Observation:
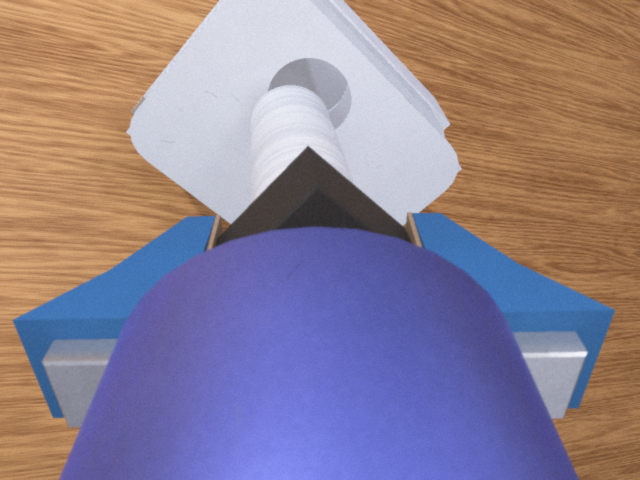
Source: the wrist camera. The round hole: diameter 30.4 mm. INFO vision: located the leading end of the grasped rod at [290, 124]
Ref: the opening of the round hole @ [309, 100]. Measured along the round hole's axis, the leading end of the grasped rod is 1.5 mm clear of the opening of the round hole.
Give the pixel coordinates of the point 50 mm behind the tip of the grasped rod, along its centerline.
[302, 188]
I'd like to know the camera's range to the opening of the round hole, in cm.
20.2 cm
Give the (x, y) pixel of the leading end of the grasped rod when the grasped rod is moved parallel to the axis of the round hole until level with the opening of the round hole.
[290, 123]
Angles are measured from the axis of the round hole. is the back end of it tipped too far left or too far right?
right
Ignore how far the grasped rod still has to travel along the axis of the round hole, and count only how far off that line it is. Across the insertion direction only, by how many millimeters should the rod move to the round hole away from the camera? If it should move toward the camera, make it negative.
-8.8 mm
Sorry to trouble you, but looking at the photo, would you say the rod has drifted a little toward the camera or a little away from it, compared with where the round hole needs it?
away
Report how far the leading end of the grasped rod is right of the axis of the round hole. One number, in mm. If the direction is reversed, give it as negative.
-6.4
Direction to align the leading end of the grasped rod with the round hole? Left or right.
Right
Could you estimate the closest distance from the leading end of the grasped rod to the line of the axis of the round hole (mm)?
10.9 mm
